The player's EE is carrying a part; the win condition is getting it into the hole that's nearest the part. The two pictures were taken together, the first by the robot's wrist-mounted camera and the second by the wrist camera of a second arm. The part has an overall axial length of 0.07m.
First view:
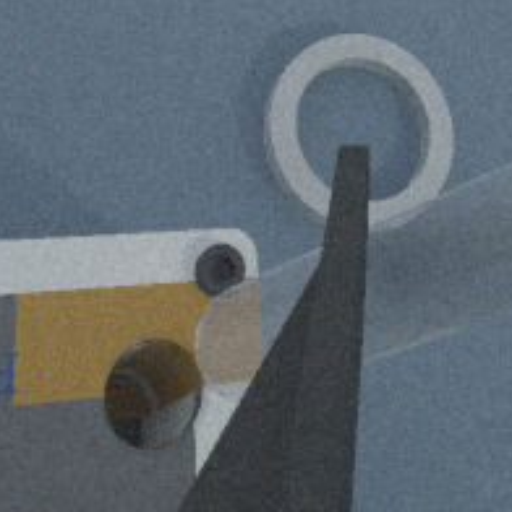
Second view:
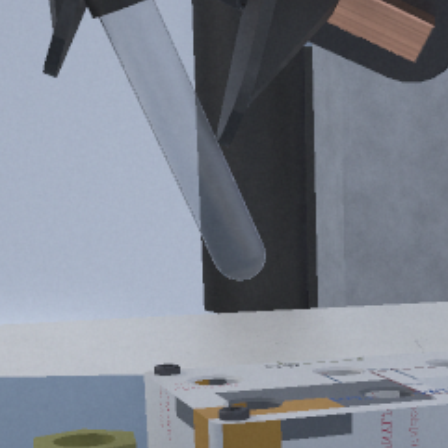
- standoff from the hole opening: 29.2 mm
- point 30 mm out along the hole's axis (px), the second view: (250, 273)
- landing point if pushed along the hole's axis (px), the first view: (156, 392)
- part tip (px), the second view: (249, 277)
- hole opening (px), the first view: (155, 391)
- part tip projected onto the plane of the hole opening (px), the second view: (254, 403)
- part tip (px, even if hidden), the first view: (216, 355)
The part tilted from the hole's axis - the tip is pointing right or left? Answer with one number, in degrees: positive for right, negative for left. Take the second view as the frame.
22
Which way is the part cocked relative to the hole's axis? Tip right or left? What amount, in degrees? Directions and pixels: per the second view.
right, 22°
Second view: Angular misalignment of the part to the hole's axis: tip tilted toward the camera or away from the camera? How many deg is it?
away, 11°
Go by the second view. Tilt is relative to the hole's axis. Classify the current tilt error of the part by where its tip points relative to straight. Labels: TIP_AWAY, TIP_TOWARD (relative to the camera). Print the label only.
TIP_AWAY
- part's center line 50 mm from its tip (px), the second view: (150, 59)
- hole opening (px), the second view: (254, 403)
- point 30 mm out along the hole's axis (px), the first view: (217, 353)
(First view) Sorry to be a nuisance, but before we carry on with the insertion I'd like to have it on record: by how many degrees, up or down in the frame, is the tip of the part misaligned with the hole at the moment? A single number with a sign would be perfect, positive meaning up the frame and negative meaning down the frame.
-7°
